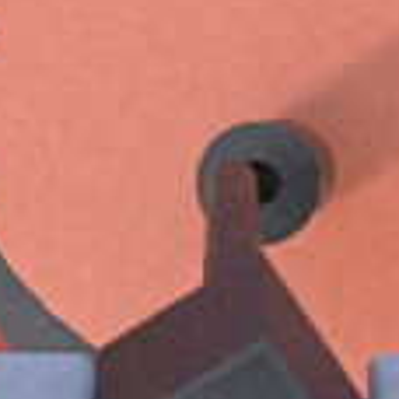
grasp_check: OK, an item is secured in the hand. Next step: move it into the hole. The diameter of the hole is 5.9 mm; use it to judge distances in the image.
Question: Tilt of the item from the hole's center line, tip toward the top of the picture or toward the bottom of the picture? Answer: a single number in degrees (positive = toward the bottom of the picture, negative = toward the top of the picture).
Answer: -14
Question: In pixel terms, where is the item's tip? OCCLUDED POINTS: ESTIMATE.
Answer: [232, 183]
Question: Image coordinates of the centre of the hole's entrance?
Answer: [257, 183]
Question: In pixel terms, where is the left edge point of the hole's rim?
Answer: [235, 183]
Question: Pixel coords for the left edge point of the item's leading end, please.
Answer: [207, 184]
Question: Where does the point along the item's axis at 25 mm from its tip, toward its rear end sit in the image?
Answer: [232, 256]
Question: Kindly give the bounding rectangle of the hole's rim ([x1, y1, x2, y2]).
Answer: [235, 161, 279, 206]
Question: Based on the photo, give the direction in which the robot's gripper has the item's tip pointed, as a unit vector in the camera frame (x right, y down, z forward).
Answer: [0.00, -0.29, 0.96]
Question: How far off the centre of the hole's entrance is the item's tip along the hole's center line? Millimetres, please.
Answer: Unclear from nearly end-on: probably 31 to 53 mm. A side view would settle it.
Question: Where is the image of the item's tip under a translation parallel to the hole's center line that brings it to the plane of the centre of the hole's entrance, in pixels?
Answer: [260, 172]
